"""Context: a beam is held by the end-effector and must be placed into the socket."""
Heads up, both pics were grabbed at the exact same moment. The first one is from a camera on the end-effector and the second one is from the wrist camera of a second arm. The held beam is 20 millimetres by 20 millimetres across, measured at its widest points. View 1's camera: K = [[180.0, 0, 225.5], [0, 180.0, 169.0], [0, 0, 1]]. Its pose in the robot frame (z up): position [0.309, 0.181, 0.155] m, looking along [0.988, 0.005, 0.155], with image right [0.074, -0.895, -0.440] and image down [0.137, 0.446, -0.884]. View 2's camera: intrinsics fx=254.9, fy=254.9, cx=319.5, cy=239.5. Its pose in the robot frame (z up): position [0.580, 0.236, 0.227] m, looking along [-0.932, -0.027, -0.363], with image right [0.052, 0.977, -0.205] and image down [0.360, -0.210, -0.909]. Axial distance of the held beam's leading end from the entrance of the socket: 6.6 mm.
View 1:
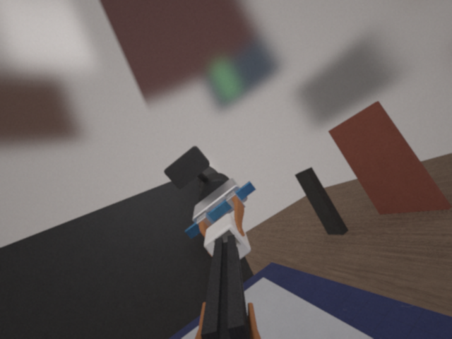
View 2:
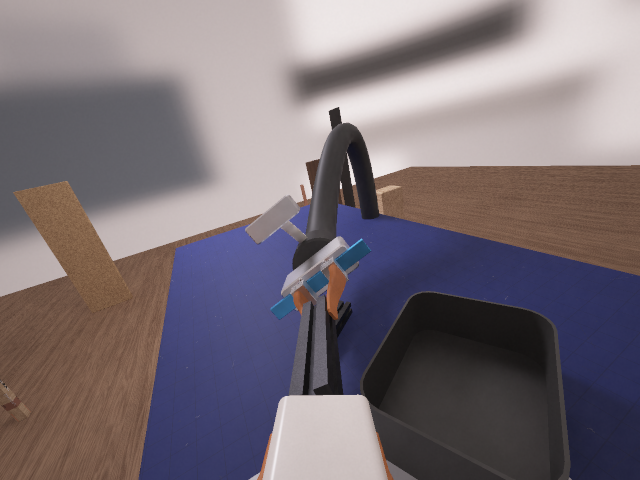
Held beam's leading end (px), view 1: [227, 246]
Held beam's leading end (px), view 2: [317, 409]

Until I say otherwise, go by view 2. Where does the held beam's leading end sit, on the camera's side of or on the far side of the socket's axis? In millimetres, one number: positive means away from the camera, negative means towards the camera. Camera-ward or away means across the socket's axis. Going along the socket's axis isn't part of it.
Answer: 0

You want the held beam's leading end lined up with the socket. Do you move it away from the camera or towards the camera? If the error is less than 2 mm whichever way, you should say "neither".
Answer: neither

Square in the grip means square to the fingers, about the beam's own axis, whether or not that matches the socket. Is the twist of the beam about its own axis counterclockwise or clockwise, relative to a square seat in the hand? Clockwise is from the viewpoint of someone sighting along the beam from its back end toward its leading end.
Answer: Counterclockwise

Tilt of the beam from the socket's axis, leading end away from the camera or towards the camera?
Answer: Away

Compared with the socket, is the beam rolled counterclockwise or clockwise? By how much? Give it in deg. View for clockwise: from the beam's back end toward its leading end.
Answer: 24° clockwise

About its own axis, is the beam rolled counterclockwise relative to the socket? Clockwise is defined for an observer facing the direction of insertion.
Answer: No
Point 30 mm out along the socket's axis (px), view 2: [317, 376]
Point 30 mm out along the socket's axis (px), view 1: [228, 259]
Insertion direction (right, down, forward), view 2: [0.00, 0.12, -0.99]
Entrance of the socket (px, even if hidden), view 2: [316, 421]
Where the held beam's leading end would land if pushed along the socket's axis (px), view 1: [226, 242]

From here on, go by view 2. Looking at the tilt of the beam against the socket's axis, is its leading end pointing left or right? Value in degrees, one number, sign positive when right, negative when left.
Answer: 0
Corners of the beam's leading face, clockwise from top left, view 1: [215, 238], [234, 234], [239, 253], [219, 257]
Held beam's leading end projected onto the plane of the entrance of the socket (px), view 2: [316, 421]
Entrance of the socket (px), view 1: [227, 242]
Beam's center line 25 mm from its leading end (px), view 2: [317, 371]

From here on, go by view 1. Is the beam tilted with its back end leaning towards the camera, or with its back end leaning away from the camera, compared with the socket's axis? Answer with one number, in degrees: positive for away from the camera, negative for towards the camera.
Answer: -3
